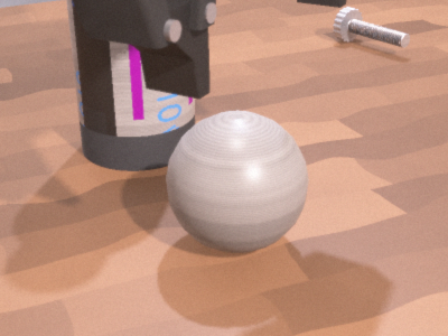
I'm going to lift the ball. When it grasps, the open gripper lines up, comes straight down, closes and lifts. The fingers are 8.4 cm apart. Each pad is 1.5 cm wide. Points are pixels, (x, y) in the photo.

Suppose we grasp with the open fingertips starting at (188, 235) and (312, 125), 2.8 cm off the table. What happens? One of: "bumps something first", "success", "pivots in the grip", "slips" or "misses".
success
